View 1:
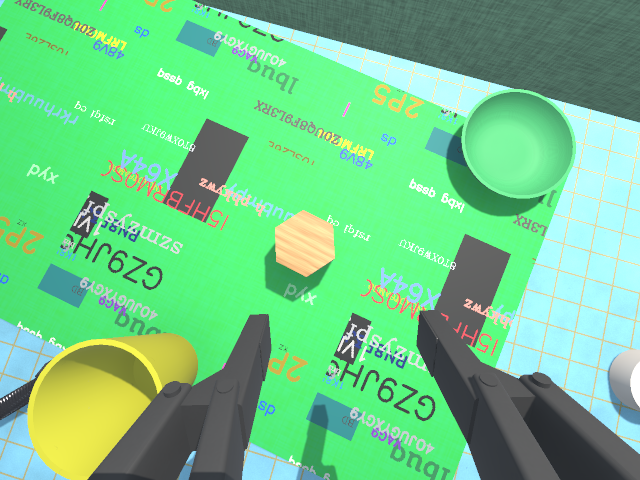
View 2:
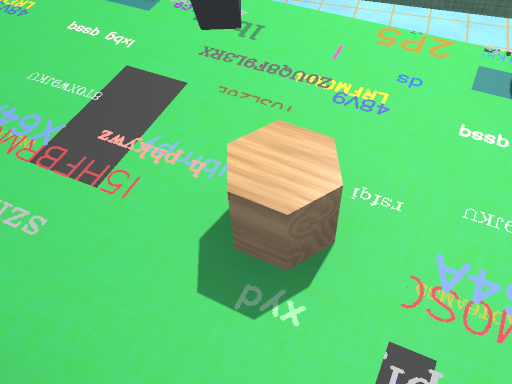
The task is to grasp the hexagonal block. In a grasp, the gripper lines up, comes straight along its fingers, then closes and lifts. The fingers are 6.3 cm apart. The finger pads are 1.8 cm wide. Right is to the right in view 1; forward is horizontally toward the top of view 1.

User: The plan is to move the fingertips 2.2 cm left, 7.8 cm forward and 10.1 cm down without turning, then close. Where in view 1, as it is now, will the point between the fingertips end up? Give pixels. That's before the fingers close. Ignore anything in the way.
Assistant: (305, 204)

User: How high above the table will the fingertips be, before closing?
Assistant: 4.4 cm

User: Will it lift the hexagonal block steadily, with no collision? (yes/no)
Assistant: no

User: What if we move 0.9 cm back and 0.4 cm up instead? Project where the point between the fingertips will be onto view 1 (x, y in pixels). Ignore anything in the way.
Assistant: (345, 355)

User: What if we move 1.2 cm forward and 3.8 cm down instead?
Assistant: (338, 294)
